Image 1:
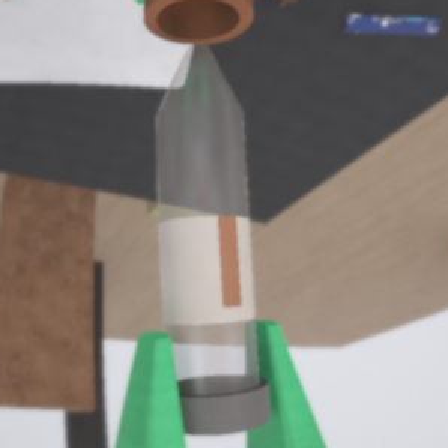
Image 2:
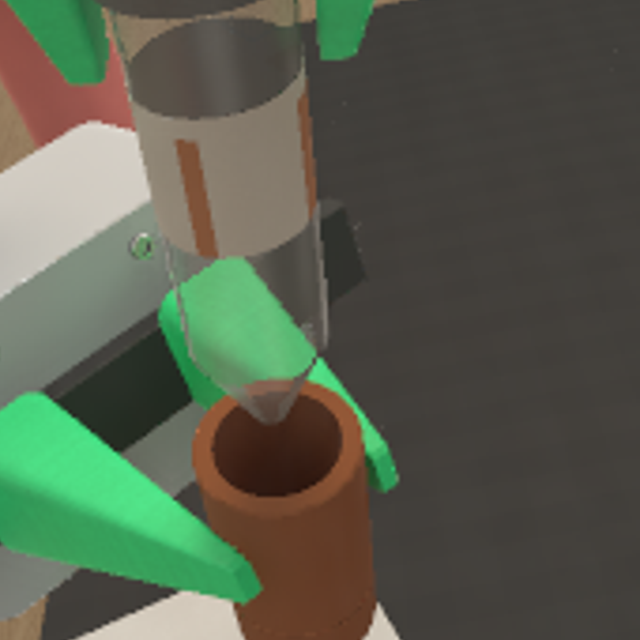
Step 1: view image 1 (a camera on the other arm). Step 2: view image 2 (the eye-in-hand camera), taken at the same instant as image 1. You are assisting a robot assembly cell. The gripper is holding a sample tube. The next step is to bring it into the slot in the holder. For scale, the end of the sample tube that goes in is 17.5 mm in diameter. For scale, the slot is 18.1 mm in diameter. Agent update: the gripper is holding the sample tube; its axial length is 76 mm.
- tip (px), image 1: (198, 48)
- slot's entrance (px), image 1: (198, 20)
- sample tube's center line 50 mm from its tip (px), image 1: (207, 287)
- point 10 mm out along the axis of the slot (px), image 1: (198, 59)
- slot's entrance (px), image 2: (276, 442)
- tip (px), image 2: (271, 410)
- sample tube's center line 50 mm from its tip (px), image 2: (221, 113)
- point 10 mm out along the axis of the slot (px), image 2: (269, 397)
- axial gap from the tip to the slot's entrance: 7 mm
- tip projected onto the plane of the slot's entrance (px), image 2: (276, 442)
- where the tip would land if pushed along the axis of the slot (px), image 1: (198, 20)
